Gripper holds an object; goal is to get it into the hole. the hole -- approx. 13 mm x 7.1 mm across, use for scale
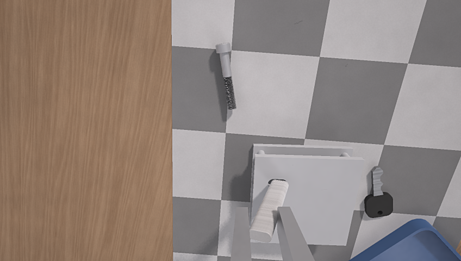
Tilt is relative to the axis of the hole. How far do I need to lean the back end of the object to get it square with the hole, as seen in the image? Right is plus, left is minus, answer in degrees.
16°
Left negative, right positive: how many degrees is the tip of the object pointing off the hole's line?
16°
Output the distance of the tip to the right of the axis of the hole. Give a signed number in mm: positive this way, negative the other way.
1.5
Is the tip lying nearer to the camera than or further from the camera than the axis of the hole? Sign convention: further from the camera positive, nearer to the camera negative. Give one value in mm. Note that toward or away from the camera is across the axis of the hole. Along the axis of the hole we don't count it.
-1.5
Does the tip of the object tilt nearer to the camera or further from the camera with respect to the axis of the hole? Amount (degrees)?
further, 10°
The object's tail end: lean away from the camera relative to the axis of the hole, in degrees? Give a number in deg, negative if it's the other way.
-10
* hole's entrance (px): (277, 183)
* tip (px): (279, 184)
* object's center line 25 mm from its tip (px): (272, 202)
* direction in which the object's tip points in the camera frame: [0.34, -0.24, 0.91]
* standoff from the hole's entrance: 3.1 mm
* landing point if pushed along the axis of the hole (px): (279, 181)
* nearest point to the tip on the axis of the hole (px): (278, 186)
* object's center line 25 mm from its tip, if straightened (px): (286, 207)
